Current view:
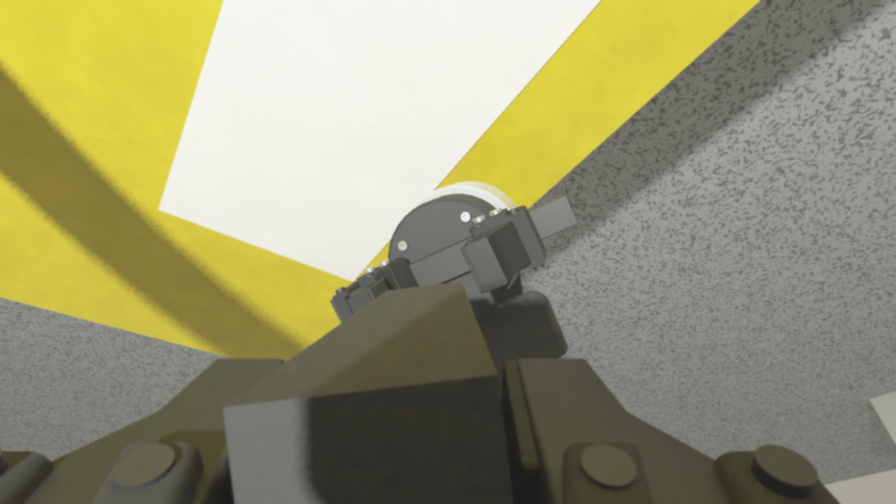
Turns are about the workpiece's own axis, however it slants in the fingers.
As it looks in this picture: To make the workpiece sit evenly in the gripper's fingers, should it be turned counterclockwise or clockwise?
Clockwise
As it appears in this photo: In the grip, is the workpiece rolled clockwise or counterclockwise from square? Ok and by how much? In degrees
Counterclockwise, 7°
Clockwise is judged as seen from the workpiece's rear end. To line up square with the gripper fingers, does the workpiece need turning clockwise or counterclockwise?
Clockwise
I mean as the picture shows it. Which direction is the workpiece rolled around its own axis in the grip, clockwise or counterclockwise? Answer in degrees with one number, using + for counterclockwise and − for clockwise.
7
